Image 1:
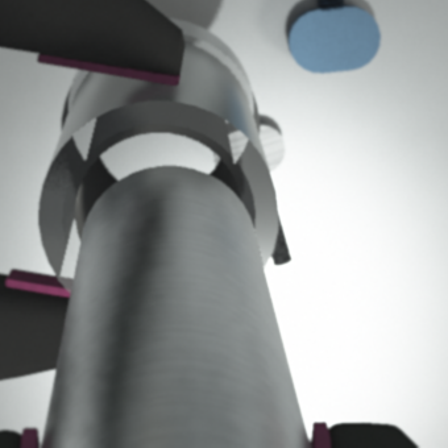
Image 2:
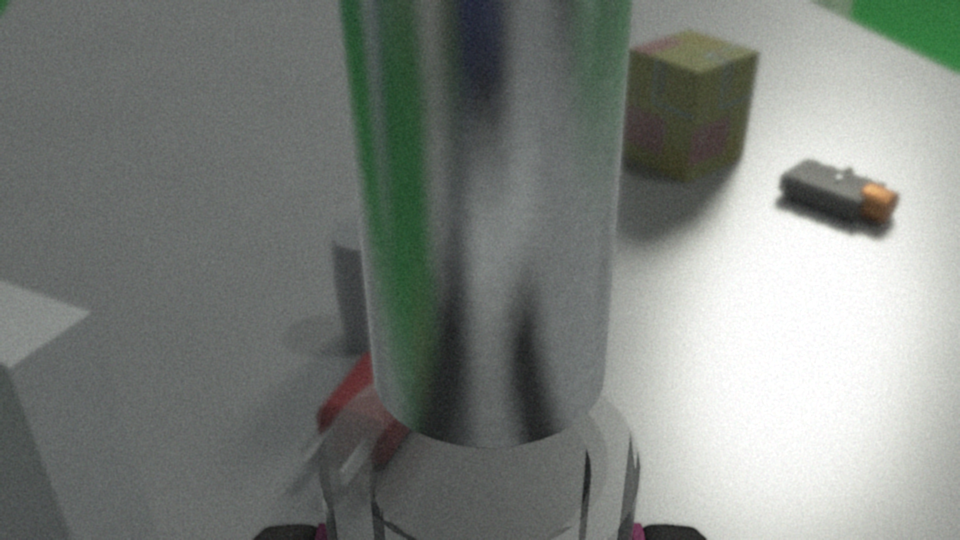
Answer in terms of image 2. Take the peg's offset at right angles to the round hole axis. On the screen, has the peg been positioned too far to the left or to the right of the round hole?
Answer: It has been positioned too far to the right.
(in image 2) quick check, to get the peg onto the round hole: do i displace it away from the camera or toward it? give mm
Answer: toward the camera, 2 mm
